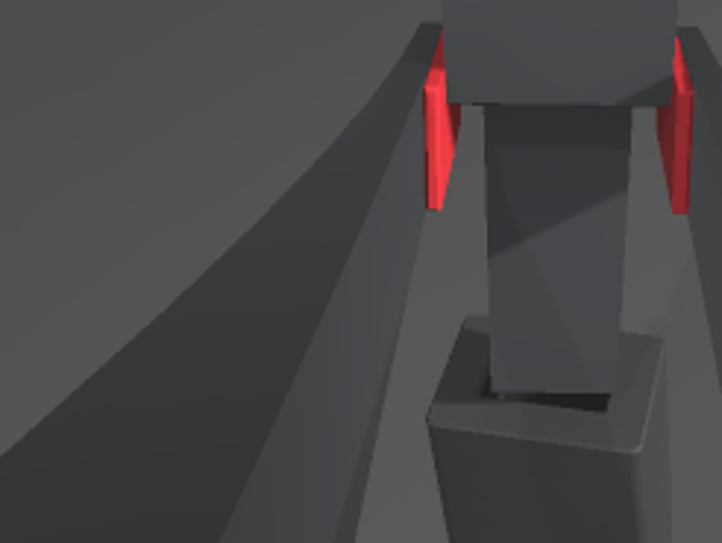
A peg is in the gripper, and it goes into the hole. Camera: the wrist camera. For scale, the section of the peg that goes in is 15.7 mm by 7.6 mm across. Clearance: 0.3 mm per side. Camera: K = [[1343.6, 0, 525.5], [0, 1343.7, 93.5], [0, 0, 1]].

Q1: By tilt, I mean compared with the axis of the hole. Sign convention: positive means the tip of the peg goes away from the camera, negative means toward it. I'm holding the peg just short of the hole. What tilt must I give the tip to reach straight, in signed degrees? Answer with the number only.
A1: -2
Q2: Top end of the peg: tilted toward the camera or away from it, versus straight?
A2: Toward
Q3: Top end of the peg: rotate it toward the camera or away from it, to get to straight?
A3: Away
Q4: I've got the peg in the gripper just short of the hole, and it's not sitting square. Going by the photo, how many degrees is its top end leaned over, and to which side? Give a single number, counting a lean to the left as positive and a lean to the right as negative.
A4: -5°
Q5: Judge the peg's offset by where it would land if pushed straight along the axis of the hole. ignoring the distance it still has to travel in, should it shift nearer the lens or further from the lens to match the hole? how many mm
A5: further from the lens, 2.8 mm
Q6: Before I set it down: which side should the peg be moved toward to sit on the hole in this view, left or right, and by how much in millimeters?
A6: Left, 0.9 millimeters
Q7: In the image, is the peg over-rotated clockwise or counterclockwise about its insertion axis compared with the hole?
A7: counterclockwise
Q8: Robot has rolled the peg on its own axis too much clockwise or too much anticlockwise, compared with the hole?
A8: anticlockwise
